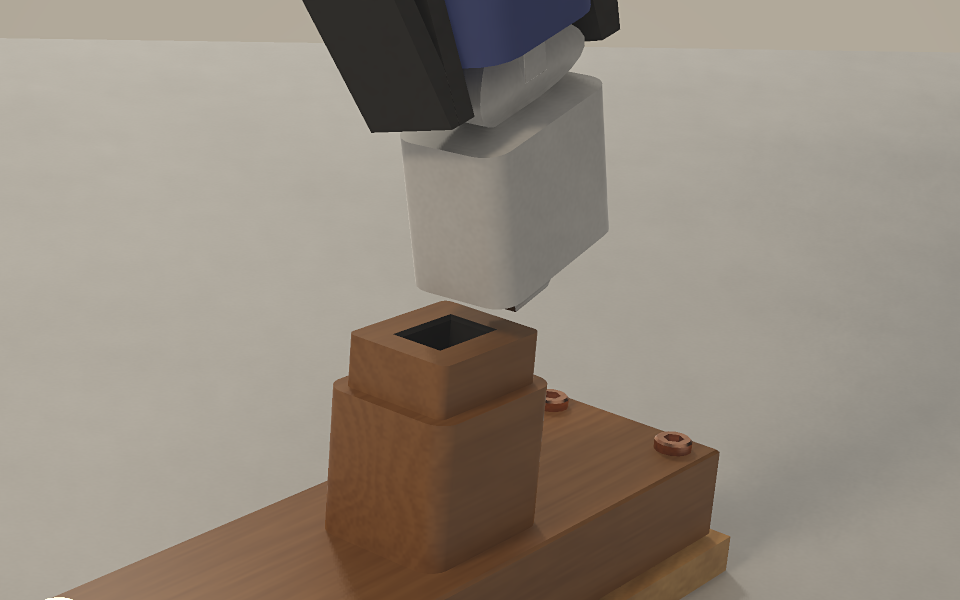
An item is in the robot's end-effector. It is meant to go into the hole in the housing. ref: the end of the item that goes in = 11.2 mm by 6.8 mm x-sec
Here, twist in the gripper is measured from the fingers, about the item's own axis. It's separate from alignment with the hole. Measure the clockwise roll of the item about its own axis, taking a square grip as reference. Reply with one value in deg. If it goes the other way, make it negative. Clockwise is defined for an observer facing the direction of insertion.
-3
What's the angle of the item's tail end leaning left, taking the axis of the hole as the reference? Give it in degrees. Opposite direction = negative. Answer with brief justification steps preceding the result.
Lower end at (517, 295)
30 mm back along its center line: (502, 98)
If it were straight, that would be at (536, 85)
The difference has a component of 32.9 px left
At about 7.47 px/mm, that's 32.9 / 7.47 = 4.4 mm
Its tail end leans asin(4.4 / 30) = 8° that way, so its lower end points right
Answer: 8
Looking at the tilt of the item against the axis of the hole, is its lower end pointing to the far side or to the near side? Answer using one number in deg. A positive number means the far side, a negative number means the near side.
11
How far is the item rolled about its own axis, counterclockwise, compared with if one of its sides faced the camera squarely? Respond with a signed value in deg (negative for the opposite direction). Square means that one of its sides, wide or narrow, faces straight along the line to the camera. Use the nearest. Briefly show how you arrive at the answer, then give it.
Across its lower end, its midline runs from (502, 291) to (531, 299)
Square to the camera, that would run from (499, 296) to (534, 293)
So it's rolled about 36° clockwise
Answer: -36
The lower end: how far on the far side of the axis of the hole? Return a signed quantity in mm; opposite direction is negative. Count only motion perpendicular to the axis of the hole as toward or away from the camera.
10.2
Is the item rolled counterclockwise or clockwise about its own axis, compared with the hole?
counterclockwise
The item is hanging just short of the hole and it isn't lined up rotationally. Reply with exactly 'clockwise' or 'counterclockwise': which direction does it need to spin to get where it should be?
clockwise
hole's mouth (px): (445, 331)
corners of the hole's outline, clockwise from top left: (398, 334), (451, 315), (491, 329), (439, 348)
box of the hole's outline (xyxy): [398, 315, 491, 348]
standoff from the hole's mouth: 2.7 mm
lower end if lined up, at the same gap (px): (447, 313)
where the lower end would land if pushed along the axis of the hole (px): (515, 313)
